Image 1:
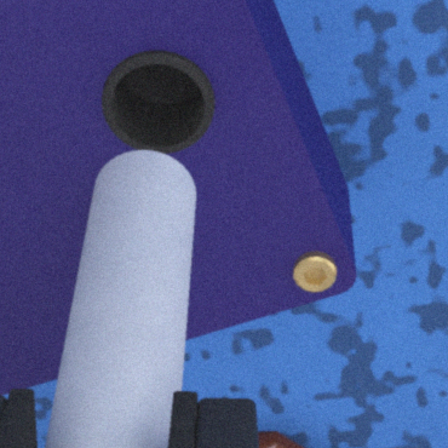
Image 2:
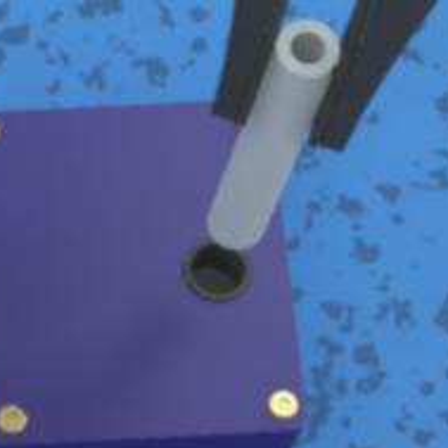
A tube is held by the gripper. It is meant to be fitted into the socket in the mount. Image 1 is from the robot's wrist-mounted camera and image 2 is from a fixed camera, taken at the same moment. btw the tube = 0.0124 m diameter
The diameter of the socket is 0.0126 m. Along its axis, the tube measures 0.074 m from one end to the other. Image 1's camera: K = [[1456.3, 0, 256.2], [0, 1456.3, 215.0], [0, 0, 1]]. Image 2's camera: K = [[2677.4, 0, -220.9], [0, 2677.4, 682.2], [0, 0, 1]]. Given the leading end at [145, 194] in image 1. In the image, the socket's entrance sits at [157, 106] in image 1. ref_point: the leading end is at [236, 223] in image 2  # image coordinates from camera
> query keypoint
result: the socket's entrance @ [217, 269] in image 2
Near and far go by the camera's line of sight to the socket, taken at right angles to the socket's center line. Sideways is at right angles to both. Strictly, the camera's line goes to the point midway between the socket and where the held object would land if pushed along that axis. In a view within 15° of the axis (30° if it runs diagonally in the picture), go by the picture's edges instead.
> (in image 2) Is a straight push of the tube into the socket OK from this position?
Yes. It's lined up and straight, so guide it straight in.
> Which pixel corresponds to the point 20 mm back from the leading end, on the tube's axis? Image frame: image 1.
[132, 289]
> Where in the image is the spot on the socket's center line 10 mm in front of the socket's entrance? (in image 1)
[153, 142]
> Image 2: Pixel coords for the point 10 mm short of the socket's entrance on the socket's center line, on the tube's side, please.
[225, 249]
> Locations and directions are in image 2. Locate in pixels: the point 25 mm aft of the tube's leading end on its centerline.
[258, 169]
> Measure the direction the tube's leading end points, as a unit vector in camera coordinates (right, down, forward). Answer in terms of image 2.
[-0.02, 0.28, 0.96]
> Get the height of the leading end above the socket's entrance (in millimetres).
22.9
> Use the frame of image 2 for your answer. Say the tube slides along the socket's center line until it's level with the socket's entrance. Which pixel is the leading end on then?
[217, 269]
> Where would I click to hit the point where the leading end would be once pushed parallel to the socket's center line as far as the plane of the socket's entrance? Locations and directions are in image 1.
[157, 106]
